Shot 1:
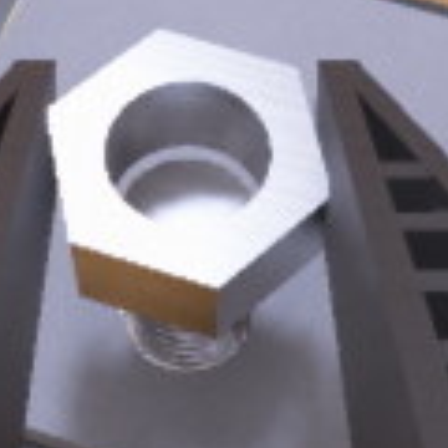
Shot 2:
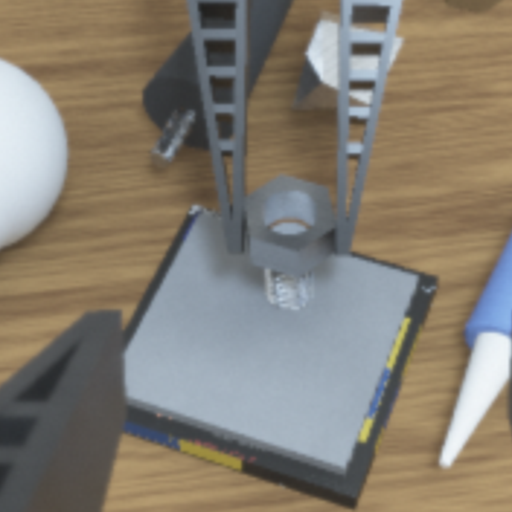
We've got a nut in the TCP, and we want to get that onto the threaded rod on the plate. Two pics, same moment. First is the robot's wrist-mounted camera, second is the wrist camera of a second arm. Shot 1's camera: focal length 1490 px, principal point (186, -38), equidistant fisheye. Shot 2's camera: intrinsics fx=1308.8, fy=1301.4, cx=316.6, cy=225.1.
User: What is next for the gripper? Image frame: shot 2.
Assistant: It's lined up and straight, so guide it straight on.

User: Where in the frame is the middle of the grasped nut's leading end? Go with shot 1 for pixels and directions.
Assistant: (187, 214)

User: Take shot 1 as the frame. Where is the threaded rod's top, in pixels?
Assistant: (187, 219)

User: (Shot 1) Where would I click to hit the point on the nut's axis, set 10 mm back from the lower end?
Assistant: (187, 153)

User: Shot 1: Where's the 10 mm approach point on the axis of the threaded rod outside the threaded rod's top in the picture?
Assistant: (187, 158)

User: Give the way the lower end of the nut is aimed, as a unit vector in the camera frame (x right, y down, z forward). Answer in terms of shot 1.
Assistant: [0.00, 0.59, 0.80]

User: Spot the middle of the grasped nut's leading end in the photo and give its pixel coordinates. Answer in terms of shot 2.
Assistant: (289, 239)

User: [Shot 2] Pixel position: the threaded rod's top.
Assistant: (289, 241)

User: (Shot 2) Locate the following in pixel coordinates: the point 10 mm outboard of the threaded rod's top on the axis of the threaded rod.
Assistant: (289, 214)

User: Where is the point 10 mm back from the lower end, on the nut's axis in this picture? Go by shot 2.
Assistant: (289, 212)

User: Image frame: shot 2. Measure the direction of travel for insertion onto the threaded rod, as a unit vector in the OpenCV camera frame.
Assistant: [-0.02, 0.61, 0.79]

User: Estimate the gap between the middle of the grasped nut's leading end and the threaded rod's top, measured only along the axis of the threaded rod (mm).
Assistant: 0.7 mm

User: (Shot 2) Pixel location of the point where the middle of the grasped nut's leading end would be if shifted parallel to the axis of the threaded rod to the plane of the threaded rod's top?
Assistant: (289, 241)

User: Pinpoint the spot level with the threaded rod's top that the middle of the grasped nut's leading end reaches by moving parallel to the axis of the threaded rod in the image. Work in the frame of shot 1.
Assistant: (187, 218)
